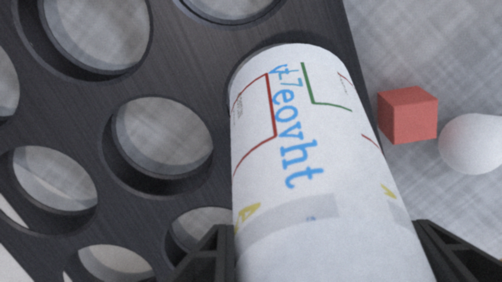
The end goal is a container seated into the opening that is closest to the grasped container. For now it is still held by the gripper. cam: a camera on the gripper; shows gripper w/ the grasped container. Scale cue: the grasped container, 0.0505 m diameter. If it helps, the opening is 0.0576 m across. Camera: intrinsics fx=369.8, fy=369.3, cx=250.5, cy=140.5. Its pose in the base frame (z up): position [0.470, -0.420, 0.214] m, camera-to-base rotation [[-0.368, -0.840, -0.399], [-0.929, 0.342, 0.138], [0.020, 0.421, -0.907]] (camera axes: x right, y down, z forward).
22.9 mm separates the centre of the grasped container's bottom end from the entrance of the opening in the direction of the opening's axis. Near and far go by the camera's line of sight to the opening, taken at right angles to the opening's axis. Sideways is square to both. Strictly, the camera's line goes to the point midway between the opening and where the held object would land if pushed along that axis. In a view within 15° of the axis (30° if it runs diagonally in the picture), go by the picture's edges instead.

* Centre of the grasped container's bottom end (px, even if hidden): (289, 94)
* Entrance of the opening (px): (284, 102)
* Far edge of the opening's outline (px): (301, 151)
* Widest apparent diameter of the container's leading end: 111 px
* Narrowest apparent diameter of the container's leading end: 86 px
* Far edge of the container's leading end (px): (303, 130)
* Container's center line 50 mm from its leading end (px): (309, 188)
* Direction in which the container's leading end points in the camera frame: [-0.06, -0.71, 0.70]
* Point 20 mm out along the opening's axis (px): (289, 117)
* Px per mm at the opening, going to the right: 2.0
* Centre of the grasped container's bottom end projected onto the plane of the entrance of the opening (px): (284, 79)
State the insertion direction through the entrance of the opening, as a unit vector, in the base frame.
[0.00, 0.00, -1.00]
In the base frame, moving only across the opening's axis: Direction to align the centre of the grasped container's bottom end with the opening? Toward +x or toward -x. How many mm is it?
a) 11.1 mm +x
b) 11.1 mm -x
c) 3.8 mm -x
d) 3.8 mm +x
b
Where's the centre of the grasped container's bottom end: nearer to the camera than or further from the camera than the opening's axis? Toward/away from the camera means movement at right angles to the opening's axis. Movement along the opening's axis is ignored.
Nearer
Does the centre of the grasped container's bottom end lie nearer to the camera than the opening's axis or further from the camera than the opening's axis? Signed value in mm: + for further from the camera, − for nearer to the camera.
-11.2
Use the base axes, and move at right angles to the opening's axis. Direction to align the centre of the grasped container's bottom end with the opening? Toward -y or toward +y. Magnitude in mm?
+y, 3.6 mm
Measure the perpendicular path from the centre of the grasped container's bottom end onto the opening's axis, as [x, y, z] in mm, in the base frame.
[-11.1, 3.6, 0.0]
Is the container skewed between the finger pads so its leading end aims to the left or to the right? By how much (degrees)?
Left, 1.0°
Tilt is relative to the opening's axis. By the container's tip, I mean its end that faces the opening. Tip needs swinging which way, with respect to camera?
Away from the camera.
